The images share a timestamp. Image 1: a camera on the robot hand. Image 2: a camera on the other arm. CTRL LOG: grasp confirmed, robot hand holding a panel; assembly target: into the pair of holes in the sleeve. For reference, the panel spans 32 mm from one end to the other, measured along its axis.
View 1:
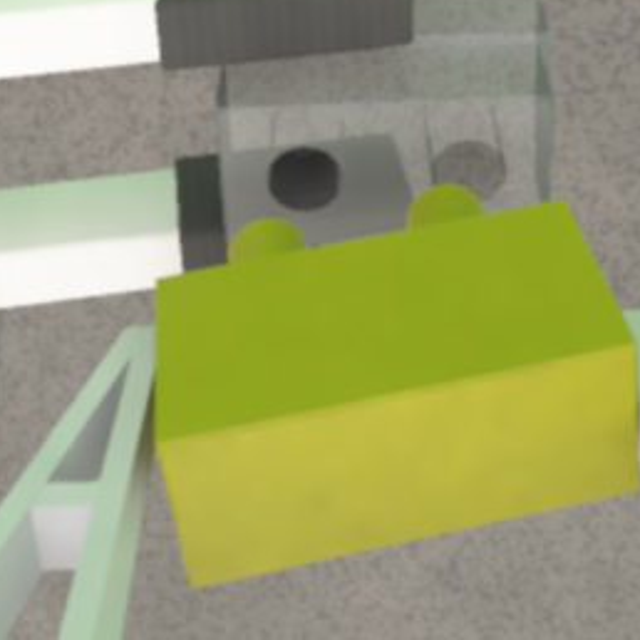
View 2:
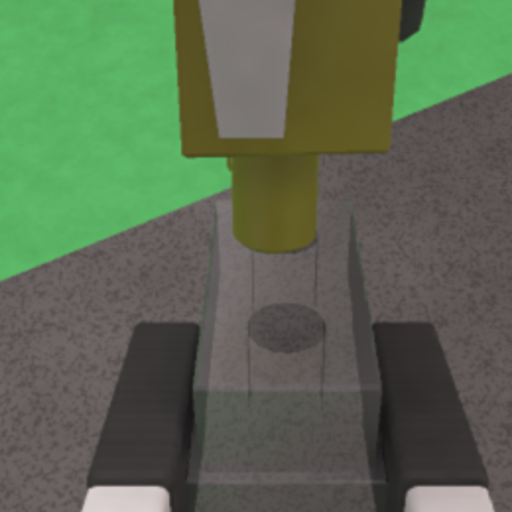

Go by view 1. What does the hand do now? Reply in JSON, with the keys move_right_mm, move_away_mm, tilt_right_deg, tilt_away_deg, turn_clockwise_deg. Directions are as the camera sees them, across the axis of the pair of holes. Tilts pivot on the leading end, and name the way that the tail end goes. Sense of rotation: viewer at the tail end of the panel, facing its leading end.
{"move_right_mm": 3.6, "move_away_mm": 2.1, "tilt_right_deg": -7, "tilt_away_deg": 0, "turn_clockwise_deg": 5}
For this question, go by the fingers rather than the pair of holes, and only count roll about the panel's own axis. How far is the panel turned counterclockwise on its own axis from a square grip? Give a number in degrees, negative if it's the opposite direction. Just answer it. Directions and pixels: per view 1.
5
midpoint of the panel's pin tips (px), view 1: [355, 229]
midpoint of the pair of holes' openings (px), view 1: [386, 176]
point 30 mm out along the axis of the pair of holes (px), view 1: [397, 362]
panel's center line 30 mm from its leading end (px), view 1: [406, 449]
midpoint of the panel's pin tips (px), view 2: [267, 200]
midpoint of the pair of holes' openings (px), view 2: [285, 277]
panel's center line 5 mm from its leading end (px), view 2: [267, 155]
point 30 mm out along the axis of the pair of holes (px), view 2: [287, 25]
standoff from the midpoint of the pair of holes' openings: 1.26 cm
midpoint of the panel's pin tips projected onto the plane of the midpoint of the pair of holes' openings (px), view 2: [267, 295]
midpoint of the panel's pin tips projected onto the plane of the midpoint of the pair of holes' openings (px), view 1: [354, 161]
